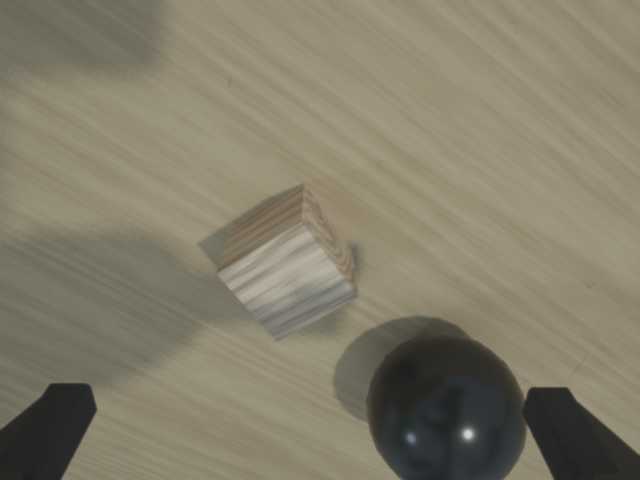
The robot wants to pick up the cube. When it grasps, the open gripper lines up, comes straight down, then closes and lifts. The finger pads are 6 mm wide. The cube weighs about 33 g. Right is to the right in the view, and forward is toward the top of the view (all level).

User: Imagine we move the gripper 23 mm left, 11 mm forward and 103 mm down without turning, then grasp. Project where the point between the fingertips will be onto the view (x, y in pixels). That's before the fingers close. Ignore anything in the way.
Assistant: [255, 187]

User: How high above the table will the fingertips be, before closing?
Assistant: 7 mm

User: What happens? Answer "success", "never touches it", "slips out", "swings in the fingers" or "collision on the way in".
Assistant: slips out
